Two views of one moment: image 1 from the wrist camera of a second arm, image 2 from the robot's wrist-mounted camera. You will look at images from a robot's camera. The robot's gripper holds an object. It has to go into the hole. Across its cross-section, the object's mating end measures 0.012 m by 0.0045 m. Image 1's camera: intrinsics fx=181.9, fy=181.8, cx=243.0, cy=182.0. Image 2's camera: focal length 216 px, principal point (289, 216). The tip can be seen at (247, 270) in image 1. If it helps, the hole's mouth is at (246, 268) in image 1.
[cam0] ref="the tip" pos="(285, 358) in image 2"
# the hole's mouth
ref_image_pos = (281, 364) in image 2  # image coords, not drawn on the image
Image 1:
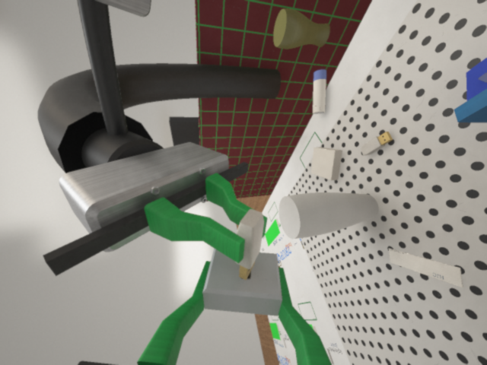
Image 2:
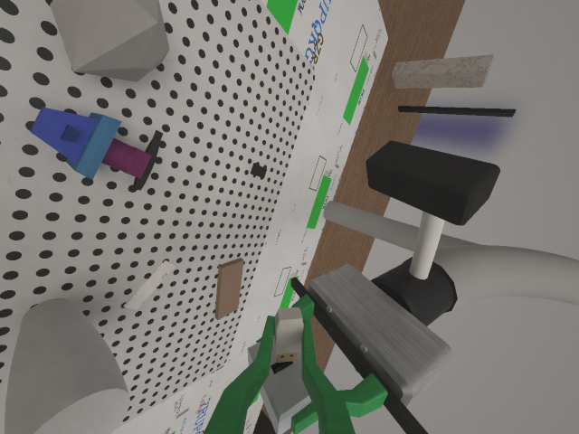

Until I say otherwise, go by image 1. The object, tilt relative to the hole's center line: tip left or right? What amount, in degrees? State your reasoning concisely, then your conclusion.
Tip at (247, 270)
30 mm back along its center line: (250, 232)
If it were straight, that would be at (250, 232)
The difference has a component of 0.0 px right
At about 2.02 px/mm, that's 0.0 / 2.02 = 0.0 mm
Its back end leans asin(0.0 / 30) = 0° that way
So: 0 deg
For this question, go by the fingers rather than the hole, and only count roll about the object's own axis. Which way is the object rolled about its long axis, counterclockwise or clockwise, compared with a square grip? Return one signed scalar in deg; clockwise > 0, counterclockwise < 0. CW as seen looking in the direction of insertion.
-11
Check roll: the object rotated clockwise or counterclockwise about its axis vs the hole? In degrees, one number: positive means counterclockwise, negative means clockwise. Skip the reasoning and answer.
-23
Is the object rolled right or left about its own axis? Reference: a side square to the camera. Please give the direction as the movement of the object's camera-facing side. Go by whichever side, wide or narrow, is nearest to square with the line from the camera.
Left
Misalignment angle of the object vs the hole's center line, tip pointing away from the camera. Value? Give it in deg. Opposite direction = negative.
0
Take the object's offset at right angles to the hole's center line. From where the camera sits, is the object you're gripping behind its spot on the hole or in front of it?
In front
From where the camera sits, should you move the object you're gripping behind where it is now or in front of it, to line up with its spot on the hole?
Behind
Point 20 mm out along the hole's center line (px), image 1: (248, 245)
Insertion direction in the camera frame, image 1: [-0.05, 0.87, 0.50]
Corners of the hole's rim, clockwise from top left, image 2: (270, 365), (288, 355), (292, 362), (274, 374)
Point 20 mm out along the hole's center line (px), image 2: (283, 343)
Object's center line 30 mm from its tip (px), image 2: (288, 325)
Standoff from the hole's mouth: 3.1 mm
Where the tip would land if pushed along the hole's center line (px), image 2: (285, 360)
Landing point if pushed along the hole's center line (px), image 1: (246, 273)
